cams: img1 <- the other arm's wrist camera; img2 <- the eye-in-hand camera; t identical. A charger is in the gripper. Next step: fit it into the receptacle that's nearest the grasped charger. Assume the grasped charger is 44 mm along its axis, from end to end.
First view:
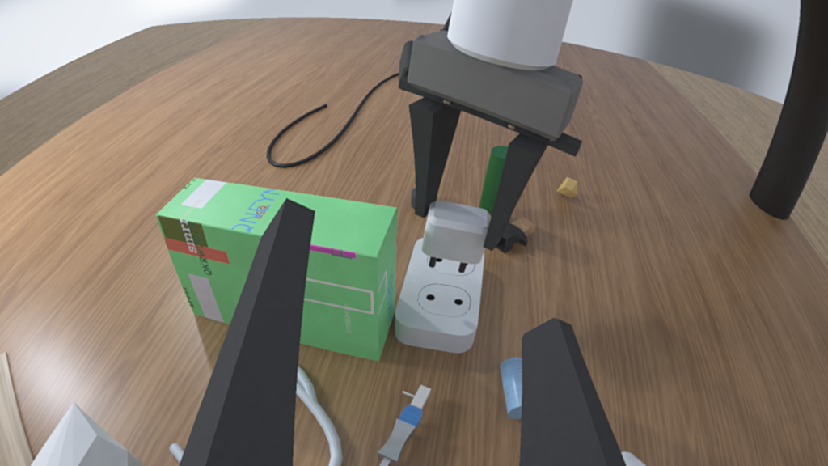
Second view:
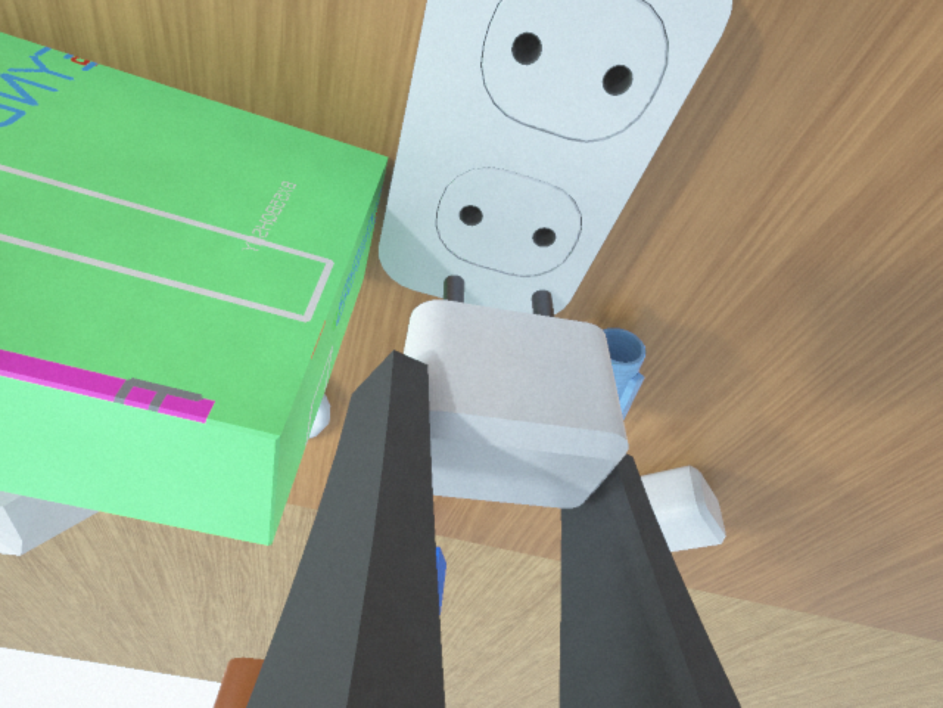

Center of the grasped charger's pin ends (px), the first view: (446, 268)
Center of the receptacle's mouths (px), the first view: (444, 299)
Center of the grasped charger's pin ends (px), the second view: (498, 288)
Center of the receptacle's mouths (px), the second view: (507, 226)
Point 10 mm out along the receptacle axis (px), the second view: (505, 251)
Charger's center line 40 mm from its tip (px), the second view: (505, 454)
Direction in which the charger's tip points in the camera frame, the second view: [0.00, -0.76, 0.65]
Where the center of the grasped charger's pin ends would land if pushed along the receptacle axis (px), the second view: (504, 218)
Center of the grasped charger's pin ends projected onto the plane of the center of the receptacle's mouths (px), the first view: (442, 297)
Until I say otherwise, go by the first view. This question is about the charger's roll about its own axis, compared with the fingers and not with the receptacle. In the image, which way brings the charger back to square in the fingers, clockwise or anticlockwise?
clockwise
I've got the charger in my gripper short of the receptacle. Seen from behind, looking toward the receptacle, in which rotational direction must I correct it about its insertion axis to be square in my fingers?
Clockwise
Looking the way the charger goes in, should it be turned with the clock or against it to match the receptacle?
With it
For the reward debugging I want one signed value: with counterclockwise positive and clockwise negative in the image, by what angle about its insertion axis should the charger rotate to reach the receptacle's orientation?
-3°
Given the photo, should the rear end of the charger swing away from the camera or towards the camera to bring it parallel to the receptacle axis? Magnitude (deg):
Away, 1°
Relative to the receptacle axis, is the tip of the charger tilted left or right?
Left
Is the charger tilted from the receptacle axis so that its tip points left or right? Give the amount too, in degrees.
Left, 5°
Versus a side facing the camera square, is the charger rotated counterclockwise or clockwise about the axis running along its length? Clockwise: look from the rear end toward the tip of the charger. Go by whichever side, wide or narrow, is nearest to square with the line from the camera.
Counterclockwise
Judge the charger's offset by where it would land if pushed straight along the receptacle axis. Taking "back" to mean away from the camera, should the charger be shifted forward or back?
forward
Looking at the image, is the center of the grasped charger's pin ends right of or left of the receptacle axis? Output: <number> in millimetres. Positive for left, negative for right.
1.5
